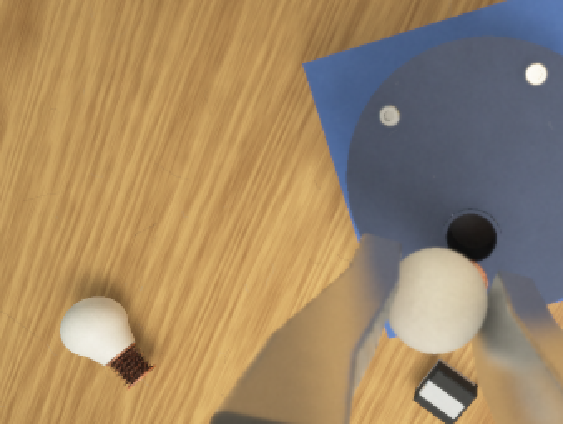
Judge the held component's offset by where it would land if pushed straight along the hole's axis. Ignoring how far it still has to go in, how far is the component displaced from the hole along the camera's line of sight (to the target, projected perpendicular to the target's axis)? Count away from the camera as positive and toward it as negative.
+10.7 mm

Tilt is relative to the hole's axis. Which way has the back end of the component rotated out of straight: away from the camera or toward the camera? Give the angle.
Toward the camera, 11°

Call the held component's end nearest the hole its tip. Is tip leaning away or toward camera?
away

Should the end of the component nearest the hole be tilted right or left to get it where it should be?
left
